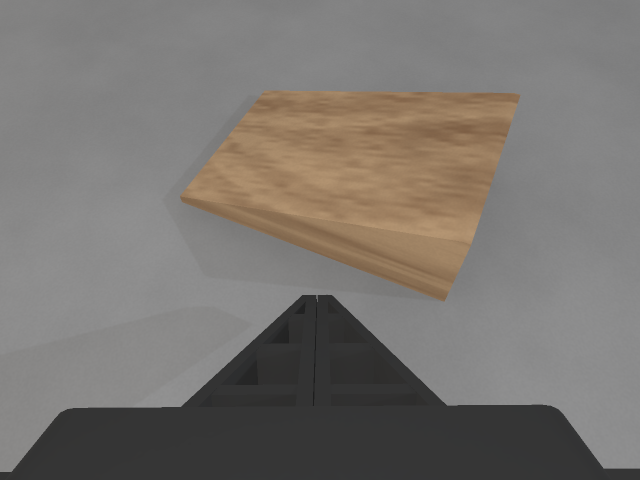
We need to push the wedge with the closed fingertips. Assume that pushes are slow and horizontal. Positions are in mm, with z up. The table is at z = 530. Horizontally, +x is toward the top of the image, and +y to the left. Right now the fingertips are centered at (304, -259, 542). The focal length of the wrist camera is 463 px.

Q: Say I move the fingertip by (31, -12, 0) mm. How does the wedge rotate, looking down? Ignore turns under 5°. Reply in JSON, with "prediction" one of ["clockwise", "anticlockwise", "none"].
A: {"prediction": "none"}
